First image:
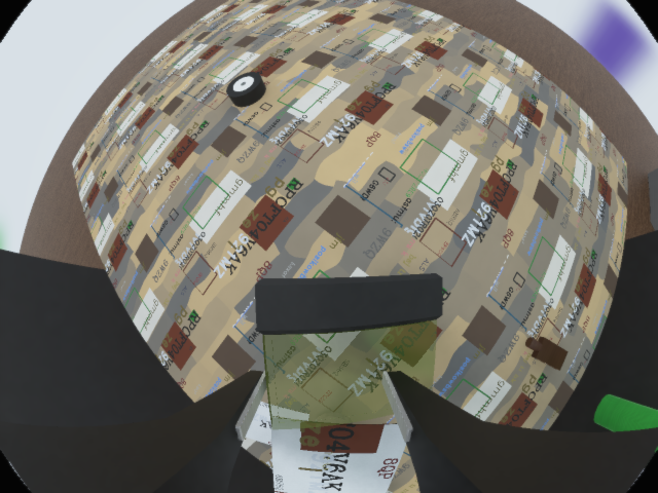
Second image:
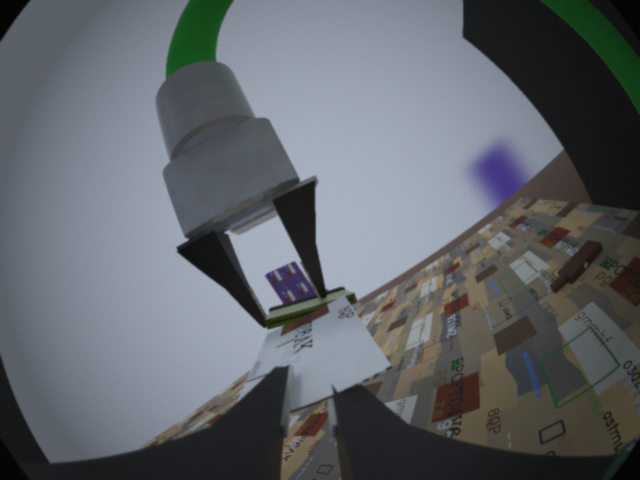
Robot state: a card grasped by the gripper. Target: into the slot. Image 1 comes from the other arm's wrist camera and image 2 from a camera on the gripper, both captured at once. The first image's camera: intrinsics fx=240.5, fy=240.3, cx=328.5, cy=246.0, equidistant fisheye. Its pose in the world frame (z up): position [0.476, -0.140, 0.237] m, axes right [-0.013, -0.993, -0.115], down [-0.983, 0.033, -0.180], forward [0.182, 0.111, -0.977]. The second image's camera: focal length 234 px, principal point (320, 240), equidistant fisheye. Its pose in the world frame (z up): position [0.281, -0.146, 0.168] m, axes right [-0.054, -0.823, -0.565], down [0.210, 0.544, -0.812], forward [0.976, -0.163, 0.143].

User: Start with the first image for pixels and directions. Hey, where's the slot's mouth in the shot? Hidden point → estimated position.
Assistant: (355, 416)

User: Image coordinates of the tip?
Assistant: (343, 424)

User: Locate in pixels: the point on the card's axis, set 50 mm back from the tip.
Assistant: (331, 490)

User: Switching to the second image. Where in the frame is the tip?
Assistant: (305, 316)

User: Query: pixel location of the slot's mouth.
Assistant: (311, 312)

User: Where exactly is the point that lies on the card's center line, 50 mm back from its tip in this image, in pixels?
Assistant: (303, 352)

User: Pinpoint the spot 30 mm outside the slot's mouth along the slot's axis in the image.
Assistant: (315, 321)

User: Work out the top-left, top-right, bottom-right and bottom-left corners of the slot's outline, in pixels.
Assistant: (270, 322), (350, 298), (351, 300), (271, 324)

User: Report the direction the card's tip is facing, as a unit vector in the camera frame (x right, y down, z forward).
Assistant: [-0.04, 0.01, 1.00]

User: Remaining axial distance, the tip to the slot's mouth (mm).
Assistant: 3.2 mm

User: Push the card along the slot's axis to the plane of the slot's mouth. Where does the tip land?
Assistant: (305, 315)

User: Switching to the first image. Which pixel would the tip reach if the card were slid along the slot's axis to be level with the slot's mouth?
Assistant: (343, 417)

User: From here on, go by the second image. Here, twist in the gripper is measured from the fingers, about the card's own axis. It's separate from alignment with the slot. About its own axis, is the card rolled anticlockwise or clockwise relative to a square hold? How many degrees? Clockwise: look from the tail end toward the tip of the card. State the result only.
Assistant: anticlockwise, 27.0°

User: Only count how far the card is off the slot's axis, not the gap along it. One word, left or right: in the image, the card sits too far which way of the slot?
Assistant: left

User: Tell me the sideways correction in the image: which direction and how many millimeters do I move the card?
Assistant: Right, 3.8 mm

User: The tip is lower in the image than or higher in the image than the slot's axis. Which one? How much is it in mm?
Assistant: lower, 1.9 mm

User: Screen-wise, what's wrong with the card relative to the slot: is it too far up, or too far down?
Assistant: It's too far down on the screen.

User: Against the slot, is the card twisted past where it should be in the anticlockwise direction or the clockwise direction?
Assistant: anticlockwise

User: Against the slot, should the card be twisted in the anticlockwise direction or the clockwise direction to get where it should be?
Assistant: clockwise

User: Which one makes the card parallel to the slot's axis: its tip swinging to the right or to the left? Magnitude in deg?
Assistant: left, 2.9°

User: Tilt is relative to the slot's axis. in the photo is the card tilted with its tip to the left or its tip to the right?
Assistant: right

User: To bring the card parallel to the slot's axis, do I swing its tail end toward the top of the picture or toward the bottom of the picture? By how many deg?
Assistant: up, 8.1°

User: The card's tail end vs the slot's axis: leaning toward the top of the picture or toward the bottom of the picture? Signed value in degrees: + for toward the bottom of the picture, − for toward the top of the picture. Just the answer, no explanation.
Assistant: 8.1

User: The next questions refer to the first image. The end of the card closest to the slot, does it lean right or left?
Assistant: It leans right.

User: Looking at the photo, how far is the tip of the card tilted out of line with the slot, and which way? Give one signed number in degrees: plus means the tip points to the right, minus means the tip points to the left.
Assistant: 6.8°
